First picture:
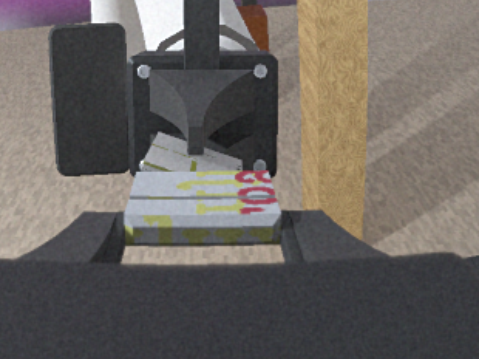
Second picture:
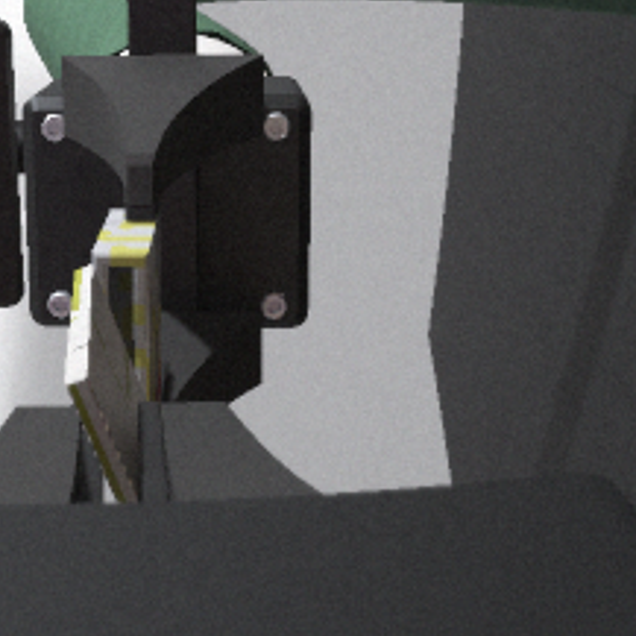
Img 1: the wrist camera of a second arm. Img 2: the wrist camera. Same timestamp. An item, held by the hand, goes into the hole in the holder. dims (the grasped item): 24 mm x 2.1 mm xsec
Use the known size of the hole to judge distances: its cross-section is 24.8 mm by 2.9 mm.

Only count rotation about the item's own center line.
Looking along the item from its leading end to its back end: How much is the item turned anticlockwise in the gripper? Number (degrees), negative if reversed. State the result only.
-19
